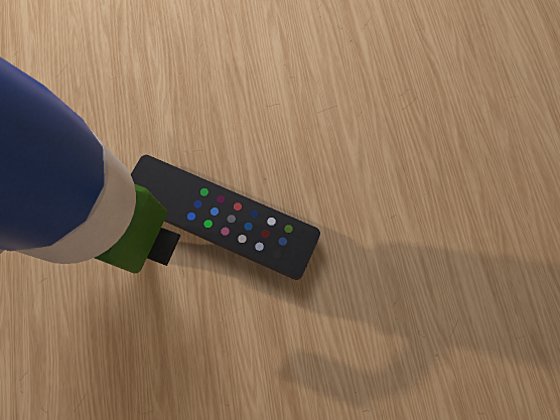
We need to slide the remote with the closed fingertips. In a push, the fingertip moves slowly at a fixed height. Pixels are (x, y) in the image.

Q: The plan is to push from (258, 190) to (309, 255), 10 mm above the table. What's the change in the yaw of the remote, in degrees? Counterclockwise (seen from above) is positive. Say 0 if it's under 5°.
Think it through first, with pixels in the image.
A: In the image, it goes mostly down.
The center of mass is at (220, 216).
The push's line passes right of the center of mass.
Pushing down, right of the center of mass, turns it clockwise.
Answer: -15
